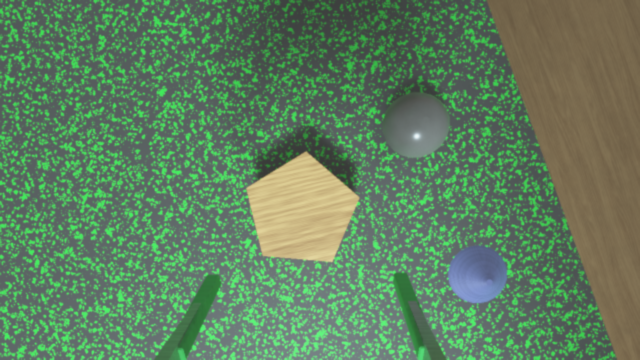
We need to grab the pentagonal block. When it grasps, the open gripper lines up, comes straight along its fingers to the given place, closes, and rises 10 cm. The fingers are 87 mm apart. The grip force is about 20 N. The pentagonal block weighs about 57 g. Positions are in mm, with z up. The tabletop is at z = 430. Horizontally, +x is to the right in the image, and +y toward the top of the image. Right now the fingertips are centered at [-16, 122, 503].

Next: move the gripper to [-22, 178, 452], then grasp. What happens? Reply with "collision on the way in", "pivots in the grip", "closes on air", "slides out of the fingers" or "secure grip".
slides out of the fingers

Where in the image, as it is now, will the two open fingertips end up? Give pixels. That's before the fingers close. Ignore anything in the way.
[238, 168] and [367, 166]

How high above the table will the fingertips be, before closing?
22 mm
